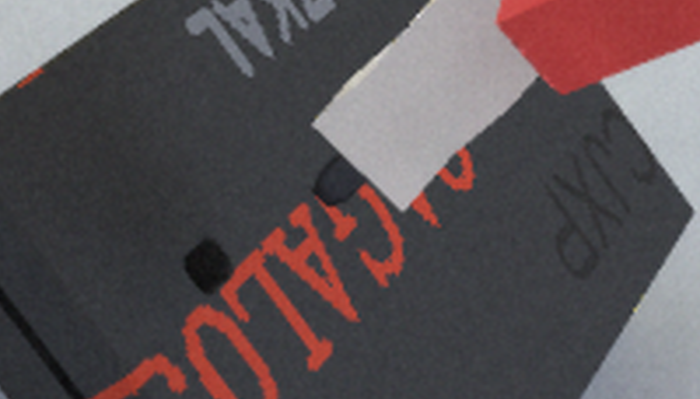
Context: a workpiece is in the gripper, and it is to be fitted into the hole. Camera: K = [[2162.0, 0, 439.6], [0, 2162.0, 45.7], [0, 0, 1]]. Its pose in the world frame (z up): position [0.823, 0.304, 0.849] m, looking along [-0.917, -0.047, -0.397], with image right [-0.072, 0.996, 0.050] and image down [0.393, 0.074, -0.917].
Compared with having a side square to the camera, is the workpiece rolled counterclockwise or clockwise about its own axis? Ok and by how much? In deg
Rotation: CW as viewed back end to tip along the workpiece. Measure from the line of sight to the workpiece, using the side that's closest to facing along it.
counterclockwise, 3 degrees
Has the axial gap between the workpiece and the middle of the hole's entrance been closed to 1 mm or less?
no
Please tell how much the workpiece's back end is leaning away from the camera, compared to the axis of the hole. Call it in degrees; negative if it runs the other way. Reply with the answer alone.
11
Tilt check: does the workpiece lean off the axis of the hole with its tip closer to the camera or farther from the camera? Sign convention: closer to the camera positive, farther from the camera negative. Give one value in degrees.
11
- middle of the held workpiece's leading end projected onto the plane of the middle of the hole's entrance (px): (217, 262)
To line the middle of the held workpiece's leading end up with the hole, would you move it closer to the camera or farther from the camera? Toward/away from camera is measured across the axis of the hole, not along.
closer
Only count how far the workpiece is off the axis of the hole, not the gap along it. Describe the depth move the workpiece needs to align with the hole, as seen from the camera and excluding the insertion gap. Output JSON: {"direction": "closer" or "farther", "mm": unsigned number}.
{"direction": "closer", "mm": 1.1}
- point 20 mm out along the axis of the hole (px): (402, 142)
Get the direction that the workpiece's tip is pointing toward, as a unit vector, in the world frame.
[0.03, -0.63, -0.77]
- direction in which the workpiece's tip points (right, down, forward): [-0.67, 0.67, 0.31]
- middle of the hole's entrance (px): (209, 265)
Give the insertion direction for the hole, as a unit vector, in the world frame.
[-0.22, -0.71, -0.67]
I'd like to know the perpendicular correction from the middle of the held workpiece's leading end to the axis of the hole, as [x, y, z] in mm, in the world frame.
[1.0, -0.5, 0.2]
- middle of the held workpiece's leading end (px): (324, 193)
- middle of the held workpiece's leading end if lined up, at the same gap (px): (316, 197)
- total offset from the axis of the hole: 0.0011 m
